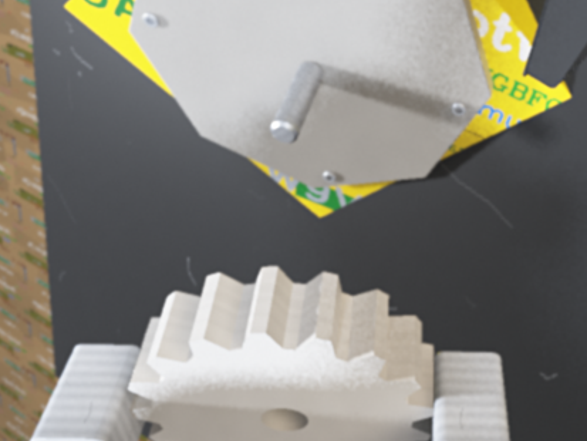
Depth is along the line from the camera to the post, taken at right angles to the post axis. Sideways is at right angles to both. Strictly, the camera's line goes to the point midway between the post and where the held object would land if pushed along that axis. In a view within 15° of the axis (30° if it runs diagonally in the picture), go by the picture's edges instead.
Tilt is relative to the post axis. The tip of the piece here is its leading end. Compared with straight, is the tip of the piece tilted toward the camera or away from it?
The tip is tilted 7° away from the camera.

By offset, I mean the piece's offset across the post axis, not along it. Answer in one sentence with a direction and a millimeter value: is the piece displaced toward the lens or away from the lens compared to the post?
It is displaced 21.8 mm toward the lens.

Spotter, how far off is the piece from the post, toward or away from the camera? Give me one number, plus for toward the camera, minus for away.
+21.8 mm

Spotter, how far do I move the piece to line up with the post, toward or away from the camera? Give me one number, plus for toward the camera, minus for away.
-21.8 mm

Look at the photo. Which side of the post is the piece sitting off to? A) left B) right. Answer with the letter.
B

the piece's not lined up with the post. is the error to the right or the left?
to the right

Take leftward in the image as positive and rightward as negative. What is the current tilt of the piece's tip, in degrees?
8°

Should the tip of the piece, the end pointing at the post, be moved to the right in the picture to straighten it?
Yes

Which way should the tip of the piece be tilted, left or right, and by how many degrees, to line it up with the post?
Right, 8 degrees
